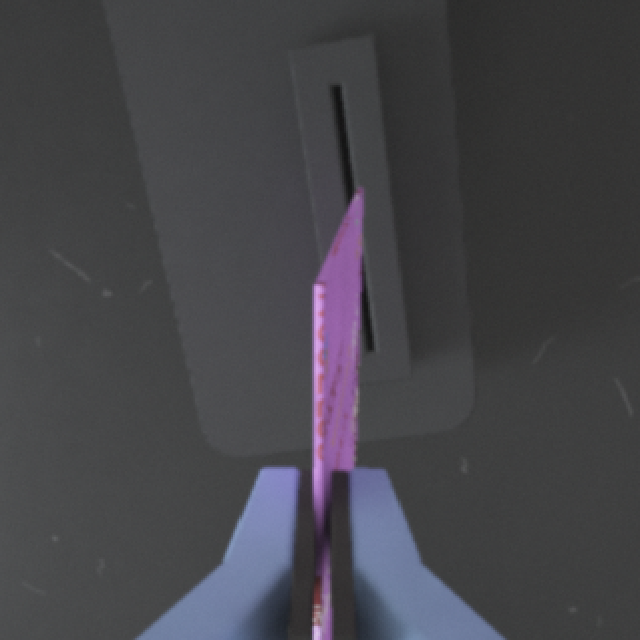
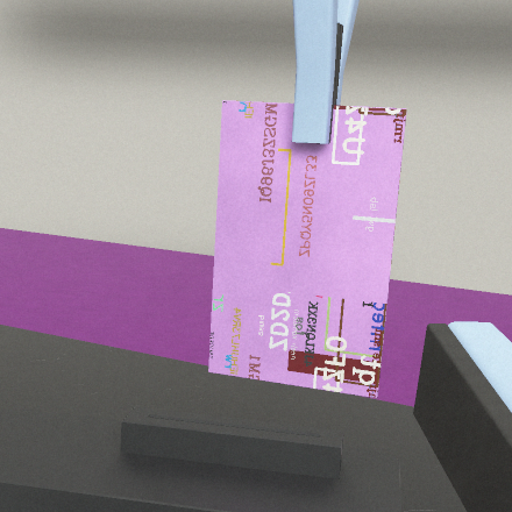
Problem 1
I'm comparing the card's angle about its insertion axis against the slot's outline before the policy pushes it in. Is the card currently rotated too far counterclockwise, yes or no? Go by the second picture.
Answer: No.
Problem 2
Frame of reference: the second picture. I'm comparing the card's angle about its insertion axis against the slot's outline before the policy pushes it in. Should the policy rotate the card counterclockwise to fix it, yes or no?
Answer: Yes.
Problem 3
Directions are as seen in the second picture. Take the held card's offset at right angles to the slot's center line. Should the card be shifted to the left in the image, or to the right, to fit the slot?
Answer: It should be shifted to the left.
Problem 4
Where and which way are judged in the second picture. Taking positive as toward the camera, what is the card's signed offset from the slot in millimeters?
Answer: +3.7 mm
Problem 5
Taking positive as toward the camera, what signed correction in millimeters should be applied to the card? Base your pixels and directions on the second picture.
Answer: -3.7 mm
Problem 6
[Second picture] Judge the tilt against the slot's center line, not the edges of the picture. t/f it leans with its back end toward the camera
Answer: true
